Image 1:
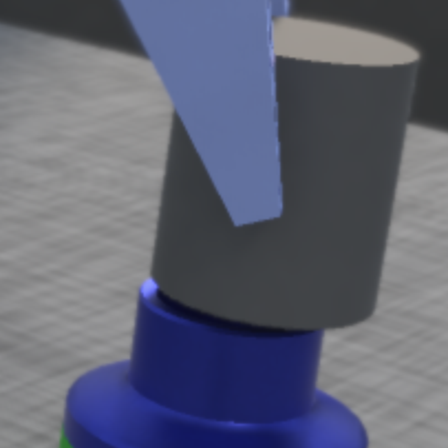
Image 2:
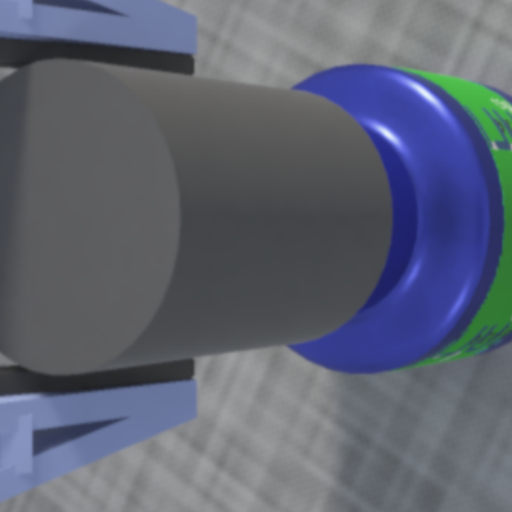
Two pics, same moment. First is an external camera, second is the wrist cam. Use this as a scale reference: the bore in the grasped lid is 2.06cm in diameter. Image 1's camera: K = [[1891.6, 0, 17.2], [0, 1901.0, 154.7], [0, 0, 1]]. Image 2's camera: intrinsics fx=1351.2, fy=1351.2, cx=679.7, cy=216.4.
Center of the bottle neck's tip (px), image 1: (232, 301)
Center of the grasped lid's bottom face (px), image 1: (261, 290)
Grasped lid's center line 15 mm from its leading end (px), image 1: (283, 153)
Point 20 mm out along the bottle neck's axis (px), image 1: (258, 116)
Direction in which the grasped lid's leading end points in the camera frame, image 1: [-0.12, 0.96, 0.25]
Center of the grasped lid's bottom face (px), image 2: (286, 216)
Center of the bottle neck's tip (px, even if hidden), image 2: (272, 219)
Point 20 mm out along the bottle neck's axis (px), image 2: (111, 219)
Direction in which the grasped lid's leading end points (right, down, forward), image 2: [0.37, 0.00, 0.93]
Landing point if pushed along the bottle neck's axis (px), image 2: (297, 216)
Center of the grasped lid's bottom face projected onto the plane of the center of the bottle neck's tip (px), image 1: (259, 304)

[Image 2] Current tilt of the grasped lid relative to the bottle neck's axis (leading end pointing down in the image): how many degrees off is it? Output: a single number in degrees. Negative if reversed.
0

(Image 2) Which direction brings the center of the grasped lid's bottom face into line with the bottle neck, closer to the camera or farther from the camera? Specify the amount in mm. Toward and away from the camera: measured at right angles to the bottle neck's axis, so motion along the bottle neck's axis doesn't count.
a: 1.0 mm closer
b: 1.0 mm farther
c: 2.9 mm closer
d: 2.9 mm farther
d

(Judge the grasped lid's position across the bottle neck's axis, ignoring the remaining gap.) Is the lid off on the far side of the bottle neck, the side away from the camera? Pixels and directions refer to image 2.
No

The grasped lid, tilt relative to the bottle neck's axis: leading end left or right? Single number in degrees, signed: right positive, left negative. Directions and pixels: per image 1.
-1
